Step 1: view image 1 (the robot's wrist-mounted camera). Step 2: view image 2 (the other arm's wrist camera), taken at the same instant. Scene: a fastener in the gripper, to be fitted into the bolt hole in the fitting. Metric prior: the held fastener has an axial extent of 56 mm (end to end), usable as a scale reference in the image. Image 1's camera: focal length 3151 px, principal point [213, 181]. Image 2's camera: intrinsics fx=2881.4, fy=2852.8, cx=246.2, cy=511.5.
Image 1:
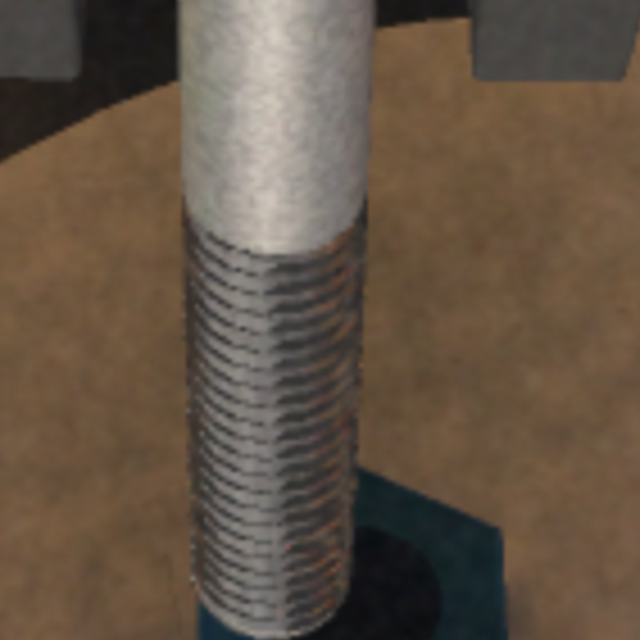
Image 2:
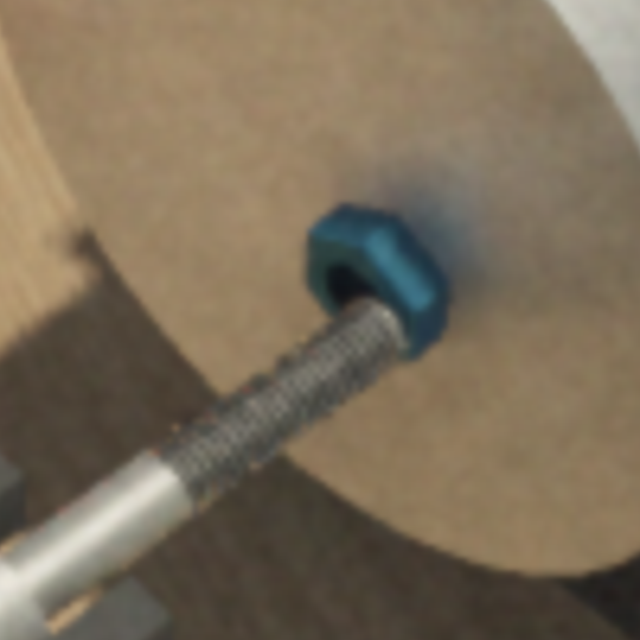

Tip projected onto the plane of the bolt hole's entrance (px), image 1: [272, 578]
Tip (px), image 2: [381, 331]
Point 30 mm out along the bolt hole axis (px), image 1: [328, 195]
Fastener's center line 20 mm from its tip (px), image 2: [233, 438]
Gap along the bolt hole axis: 0.3 mm
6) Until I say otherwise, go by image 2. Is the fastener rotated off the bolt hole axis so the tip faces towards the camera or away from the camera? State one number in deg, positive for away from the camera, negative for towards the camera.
-2
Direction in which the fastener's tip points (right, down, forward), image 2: [0.74, -0.55, 0.40]
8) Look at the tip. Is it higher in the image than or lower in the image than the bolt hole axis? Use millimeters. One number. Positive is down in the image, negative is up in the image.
+4.1
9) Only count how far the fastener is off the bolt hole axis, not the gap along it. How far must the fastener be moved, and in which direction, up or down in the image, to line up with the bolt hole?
4.1 mm up
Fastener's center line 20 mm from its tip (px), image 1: [274, 316]
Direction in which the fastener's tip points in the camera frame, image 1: [0.01, 0.66, 0.75]
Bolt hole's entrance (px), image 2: [356, 299]
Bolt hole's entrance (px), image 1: [351, 601]
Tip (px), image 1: [271, 574]
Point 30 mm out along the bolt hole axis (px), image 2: [141, 470]
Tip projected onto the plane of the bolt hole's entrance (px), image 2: [383, 329]
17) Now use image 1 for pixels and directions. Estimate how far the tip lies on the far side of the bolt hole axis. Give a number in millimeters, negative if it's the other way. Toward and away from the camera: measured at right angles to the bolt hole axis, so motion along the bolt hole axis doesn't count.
+1.6
